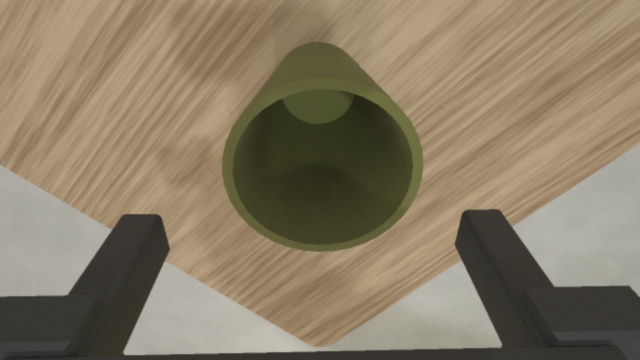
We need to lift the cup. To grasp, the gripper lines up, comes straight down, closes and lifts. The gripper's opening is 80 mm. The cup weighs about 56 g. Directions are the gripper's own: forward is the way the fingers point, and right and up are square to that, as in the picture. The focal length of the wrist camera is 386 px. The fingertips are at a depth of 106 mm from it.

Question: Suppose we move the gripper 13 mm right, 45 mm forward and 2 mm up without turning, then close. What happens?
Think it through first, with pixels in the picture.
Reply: Open fingertips: [239, 151] and [454, 148]
Their height above the table: 77 mm
Way in: a finger hits the cup at [231, 189].
Answer: A finger hits the cup on the way in.
